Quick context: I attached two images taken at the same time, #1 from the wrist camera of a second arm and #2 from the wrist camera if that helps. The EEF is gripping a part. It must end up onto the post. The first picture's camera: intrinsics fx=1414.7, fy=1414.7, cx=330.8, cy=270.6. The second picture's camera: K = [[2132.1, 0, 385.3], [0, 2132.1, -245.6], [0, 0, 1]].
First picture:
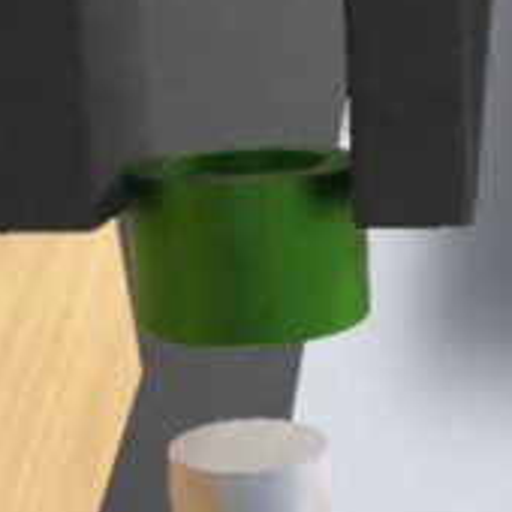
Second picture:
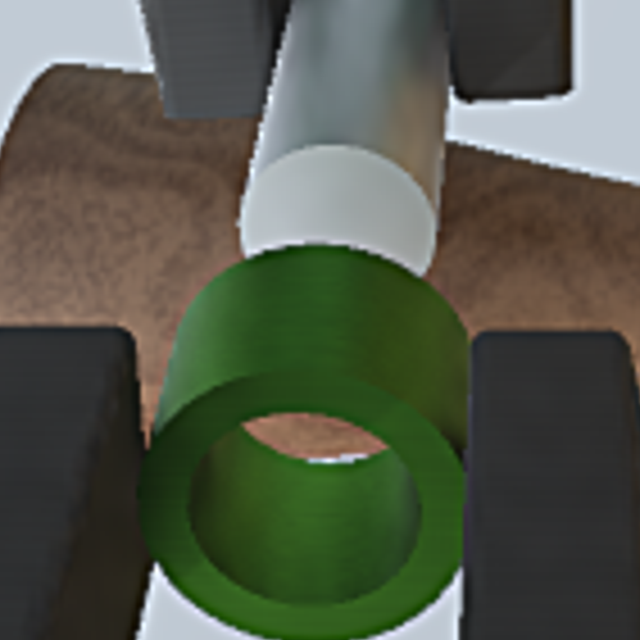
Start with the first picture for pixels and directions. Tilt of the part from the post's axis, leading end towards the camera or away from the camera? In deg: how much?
1 degree away

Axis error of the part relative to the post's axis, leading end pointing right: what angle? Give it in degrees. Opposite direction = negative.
1

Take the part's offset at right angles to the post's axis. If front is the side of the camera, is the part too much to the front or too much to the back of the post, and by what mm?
Too much to the back, 4.5 mm.

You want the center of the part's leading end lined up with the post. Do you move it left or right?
left

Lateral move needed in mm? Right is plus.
-1.0 mm
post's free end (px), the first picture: (249, 444)
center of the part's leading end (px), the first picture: (254, 315)
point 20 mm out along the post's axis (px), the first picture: (241, 239)
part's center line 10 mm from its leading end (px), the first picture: (248, 214)
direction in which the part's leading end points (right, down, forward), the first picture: [0.04, 0.97, 0.23]
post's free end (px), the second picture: (337, 231)
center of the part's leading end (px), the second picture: (324, 373)
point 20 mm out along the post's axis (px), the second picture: (309, 395)
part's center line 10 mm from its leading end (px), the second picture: (311, 462)
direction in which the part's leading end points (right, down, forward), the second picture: [0.06, -0.34, 0.94]
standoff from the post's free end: 11.5 mm
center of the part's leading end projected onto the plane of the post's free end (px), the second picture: (339, 281)
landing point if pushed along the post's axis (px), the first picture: (258, 429)
